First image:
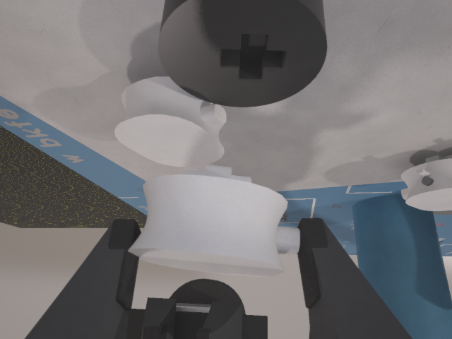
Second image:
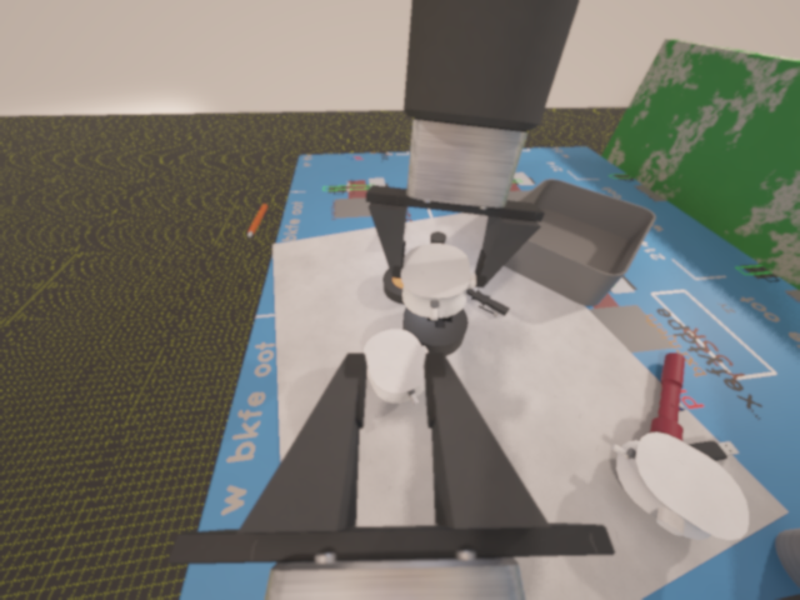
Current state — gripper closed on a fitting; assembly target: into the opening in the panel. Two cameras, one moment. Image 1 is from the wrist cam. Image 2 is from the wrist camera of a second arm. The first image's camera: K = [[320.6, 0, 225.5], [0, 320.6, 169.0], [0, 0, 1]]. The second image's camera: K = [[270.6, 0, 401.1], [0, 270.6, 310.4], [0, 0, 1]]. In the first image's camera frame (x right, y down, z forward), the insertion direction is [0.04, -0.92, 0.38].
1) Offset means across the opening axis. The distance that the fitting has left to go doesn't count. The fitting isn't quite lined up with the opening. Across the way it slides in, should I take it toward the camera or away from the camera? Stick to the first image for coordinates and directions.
toward

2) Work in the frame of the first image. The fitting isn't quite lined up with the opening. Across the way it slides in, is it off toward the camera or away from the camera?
away

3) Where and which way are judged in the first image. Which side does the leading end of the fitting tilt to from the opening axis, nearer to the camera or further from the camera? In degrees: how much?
0°

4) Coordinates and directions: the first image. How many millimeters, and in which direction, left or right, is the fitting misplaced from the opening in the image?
11 mm, left

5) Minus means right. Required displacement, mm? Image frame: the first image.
-11 mm

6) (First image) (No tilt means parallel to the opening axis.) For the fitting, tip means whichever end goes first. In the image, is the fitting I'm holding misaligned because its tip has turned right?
Yes

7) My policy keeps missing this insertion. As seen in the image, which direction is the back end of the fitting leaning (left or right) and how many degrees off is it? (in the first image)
Left, 4 degrees

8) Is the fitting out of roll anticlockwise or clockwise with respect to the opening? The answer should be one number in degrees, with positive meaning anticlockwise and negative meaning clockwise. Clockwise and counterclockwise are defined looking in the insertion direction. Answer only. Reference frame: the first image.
-2
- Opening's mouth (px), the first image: (252, 59)
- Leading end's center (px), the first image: (218, 177)
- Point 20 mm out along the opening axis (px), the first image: (251, 103)
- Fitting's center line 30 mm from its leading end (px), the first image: (208, 260)
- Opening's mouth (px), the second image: (439, 317)
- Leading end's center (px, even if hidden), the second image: (433, 297)
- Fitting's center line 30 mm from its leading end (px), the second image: (435, 269)
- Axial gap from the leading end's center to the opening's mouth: 43 mm
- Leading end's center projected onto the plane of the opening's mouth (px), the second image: (428, 329)
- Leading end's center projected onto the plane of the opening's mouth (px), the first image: (224, 82)
